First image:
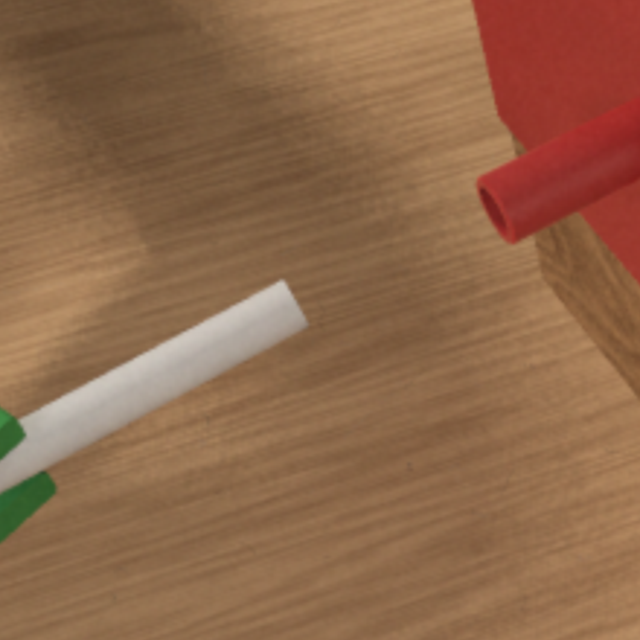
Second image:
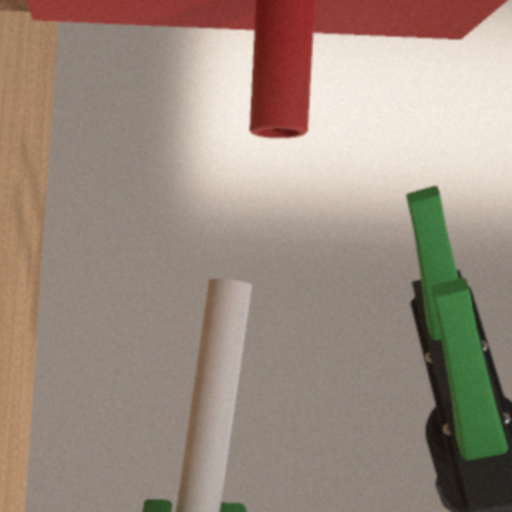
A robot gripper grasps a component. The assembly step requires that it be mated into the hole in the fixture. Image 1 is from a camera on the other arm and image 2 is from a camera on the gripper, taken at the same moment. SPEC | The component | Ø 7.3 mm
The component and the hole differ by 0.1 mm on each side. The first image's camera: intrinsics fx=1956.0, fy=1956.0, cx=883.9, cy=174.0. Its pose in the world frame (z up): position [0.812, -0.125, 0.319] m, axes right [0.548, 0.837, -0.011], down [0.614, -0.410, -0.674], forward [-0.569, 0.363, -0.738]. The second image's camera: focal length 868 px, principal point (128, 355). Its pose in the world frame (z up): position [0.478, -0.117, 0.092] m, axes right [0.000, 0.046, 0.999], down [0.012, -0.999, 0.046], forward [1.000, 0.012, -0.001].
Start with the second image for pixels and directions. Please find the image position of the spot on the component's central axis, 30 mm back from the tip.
(205, 456)

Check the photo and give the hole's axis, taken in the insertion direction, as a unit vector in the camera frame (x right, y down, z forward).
[0.05, -1.00, -0.04]

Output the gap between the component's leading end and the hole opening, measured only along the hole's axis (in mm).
27.4 mm

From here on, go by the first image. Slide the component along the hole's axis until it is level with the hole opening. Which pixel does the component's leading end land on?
(473, 213)

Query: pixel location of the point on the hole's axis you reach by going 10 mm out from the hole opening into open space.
(428, 245)

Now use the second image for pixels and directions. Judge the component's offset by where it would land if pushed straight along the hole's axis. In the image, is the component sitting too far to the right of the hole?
No

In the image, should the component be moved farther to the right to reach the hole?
Yes

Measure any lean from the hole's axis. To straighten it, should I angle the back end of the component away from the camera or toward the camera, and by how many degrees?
Away from the camera, 4 degrees

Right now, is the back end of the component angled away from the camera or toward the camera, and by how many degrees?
Toward the camera, 4 degrees

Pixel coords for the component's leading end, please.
(230, 282)

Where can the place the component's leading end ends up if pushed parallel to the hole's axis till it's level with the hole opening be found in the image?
(238, 119)

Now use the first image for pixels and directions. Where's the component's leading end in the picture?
(296, 302)

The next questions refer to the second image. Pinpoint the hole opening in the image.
(278, 133)

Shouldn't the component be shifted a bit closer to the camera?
No

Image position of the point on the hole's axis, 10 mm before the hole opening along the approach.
(275, 189)

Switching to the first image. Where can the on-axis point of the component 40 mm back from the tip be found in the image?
(16, 452)

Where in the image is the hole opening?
(493, 211)
